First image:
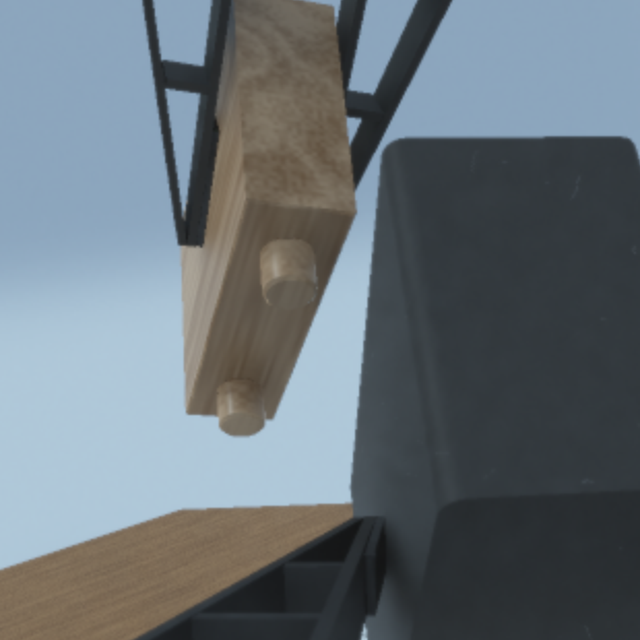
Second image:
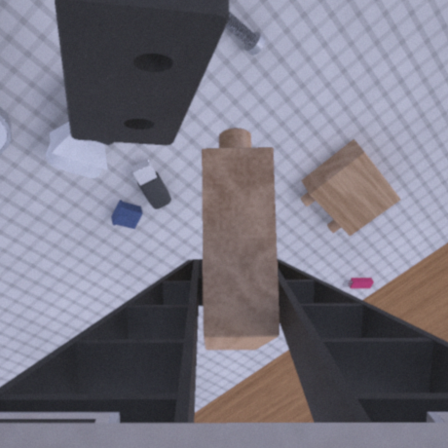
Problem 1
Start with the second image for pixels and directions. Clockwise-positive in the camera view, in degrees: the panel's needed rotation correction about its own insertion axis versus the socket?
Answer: 12°

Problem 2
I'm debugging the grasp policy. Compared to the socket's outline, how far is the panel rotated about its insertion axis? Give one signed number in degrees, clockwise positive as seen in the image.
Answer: -12°

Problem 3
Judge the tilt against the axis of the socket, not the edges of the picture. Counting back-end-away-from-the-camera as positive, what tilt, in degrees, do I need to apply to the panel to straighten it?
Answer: 5 degrees

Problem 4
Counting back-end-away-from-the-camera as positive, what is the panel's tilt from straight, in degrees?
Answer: -5 degrees

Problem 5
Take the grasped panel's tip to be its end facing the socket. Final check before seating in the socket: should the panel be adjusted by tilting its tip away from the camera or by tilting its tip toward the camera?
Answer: It should be adjusted by tilting its tip 5° toward the camera.

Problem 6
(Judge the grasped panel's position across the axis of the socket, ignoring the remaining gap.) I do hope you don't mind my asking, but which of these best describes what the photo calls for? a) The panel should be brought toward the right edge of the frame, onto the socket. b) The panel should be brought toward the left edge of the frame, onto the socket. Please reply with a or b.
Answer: b

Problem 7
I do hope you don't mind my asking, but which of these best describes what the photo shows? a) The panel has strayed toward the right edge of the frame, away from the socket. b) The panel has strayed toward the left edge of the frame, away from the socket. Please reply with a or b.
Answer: a

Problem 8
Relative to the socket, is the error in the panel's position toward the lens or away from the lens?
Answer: Away from the lens
